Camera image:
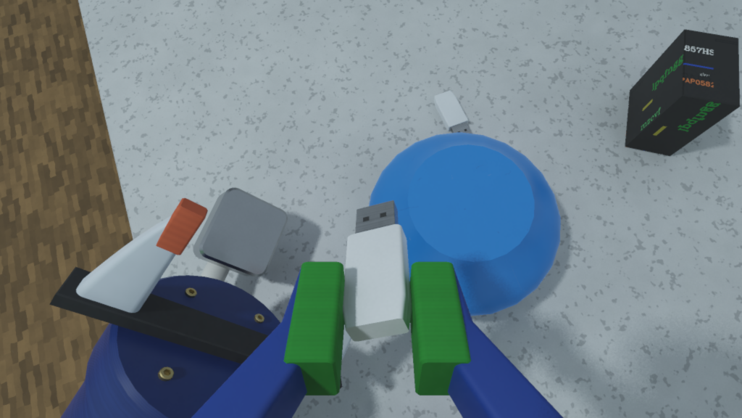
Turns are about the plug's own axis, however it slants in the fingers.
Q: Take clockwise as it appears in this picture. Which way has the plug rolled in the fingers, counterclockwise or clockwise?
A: Counterclockwise
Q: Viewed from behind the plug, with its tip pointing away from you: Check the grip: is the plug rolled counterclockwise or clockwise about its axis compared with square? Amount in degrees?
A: Counterclockwise, 18.4°
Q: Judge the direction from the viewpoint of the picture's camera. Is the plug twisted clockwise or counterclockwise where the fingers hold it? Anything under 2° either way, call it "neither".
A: Counterclockwise
